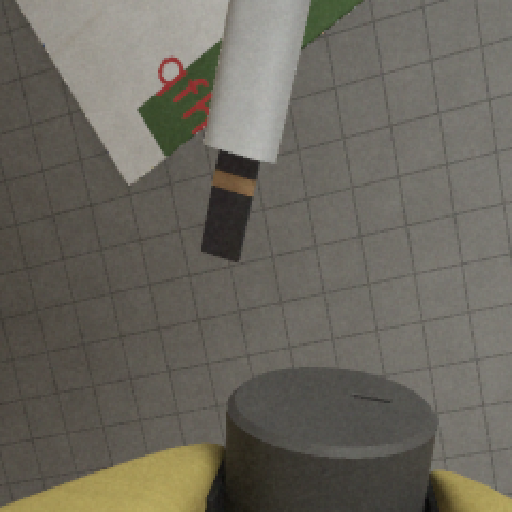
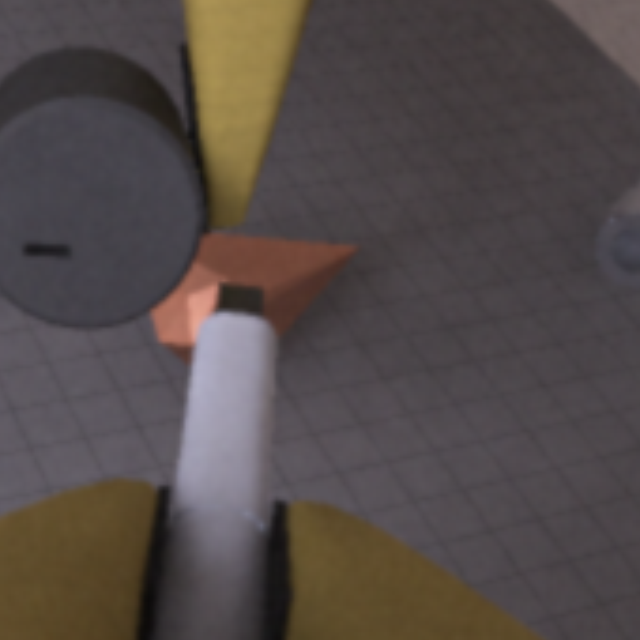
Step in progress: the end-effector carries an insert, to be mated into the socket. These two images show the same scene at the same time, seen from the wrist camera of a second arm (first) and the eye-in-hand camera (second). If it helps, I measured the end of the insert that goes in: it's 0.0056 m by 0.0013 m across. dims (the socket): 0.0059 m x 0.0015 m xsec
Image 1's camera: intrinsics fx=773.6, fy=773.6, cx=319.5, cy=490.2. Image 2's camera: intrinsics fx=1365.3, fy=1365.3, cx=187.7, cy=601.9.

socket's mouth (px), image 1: [371, 397]
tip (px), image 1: [219, 256]
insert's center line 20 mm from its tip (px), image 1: [250, 102]
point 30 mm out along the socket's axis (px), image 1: [397, 188]
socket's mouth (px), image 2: [47, 251]
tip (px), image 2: [240, 289]
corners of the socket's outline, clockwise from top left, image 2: [25, 244], [70, 247], [69, 258], [25, 255]
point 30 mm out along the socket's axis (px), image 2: [47, 350]
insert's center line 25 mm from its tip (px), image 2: [230, 403]
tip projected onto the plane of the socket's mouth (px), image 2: [224, 233]
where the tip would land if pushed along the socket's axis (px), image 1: [217, 381]

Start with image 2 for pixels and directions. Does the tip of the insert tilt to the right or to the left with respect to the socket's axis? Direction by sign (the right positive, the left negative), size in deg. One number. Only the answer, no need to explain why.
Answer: +9.7

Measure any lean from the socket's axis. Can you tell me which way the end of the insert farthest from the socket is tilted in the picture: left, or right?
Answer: Left

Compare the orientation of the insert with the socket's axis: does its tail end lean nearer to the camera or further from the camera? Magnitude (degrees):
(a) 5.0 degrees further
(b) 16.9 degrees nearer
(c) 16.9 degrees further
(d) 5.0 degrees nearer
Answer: a

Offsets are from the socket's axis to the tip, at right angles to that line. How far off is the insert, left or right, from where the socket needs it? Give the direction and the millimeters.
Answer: 23.6 mm right

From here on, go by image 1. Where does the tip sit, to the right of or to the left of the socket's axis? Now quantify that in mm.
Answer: 23.5 mm left
